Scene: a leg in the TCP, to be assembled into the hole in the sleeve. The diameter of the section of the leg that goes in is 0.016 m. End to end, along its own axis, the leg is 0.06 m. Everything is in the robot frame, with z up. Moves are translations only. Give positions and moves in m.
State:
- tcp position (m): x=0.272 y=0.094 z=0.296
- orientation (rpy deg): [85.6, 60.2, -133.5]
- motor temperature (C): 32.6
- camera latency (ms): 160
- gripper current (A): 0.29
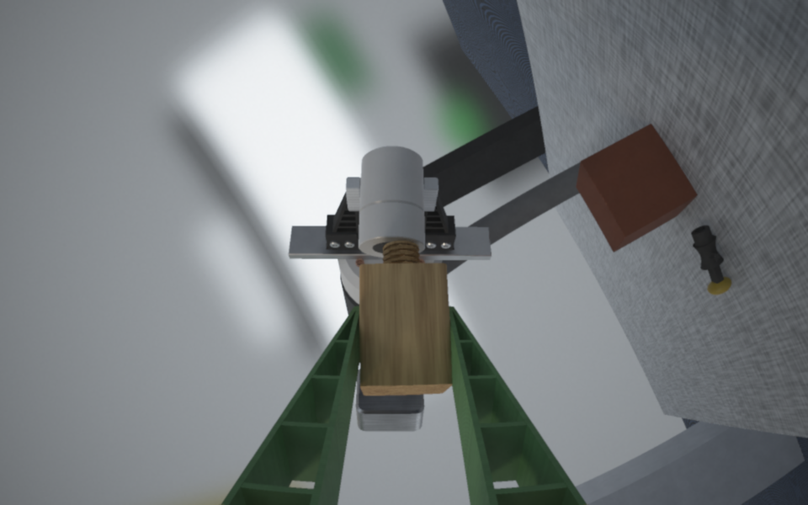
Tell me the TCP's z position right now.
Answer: 0.296 m
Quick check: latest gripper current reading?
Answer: 0.29 A
